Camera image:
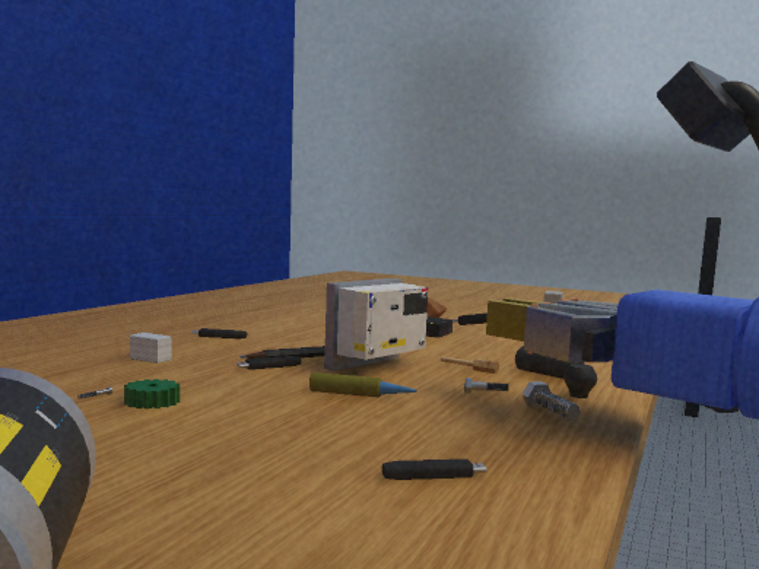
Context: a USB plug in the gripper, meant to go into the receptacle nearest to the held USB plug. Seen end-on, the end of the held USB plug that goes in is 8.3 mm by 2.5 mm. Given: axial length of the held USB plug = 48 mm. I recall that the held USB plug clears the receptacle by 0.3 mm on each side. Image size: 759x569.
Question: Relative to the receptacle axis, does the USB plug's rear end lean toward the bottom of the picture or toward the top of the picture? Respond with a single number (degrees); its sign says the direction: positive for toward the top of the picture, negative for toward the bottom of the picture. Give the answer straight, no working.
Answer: 10

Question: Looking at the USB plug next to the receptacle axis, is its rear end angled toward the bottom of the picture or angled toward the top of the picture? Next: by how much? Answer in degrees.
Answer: Up, 10°

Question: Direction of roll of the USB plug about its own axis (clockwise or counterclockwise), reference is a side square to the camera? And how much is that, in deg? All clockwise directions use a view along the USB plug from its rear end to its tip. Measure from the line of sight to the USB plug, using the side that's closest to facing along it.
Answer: Unclear from this view: somewhere between 35° clockwise and 12° counterclockwise. I'd look again from closer, or from another side.

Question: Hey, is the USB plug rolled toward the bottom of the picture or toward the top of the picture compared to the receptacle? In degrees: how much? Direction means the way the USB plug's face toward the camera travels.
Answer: Unclear from this view: probably between 31° up and 17° down. A closer look or another angle would help.

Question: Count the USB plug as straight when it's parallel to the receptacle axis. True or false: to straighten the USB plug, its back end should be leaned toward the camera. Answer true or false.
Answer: false

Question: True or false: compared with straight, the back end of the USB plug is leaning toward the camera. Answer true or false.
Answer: true
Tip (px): [456, 320]
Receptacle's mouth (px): [394, 307]
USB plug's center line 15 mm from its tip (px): [471, 319]
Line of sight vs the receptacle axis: 51°
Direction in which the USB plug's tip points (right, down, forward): [-0.65, 0.05, 0.76]
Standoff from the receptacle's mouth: 54.1 mm
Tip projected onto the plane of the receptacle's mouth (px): [396, 311]
